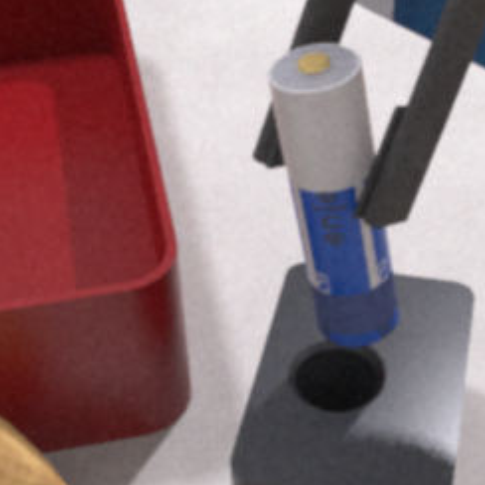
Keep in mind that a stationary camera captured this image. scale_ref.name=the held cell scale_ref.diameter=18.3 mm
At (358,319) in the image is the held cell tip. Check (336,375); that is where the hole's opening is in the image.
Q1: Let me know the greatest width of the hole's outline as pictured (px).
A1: 85 px
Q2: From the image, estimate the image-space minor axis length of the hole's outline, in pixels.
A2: 64 px
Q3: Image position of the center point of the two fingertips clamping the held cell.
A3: (328,189)
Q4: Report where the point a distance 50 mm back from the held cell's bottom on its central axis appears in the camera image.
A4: (325,131)
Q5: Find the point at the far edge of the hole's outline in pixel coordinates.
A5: (338,344)
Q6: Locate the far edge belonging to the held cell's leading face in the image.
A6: (359,292)
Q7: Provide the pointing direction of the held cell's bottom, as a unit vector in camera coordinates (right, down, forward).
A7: [0.17, 0.80, 0.58]
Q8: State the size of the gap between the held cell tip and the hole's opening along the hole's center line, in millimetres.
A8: 9.2 mm
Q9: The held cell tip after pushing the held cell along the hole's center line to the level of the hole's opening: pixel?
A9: (357,347)
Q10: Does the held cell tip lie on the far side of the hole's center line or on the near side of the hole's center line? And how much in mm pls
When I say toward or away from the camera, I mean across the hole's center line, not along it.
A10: Far side, 8.5 mm
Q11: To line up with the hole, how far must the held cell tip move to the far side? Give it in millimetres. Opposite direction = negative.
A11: -8.5
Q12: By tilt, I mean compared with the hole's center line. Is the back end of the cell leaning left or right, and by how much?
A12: Left, 9°
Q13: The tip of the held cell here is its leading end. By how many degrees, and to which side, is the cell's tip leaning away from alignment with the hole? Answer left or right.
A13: 9 degrees, right
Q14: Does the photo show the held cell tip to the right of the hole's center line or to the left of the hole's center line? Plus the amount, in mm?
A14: Right, 4.4 mm
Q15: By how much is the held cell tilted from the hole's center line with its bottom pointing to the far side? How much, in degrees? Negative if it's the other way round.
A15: -4
